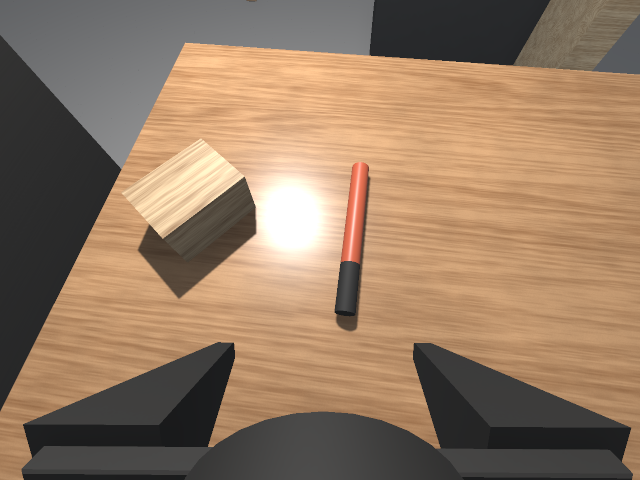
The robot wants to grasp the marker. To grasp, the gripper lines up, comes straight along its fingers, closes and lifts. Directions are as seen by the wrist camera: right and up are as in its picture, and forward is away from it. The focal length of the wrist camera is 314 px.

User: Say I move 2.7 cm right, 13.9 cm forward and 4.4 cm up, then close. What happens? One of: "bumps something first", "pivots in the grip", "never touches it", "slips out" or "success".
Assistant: slips out

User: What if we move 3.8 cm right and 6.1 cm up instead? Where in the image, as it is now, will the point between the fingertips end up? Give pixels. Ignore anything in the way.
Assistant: (425, 188)

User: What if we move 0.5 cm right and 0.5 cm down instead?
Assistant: (336, 363)

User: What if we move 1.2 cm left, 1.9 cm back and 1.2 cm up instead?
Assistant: (284, 332)

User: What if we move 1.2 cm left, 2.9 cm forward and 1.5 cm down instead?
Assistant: (296, 359)
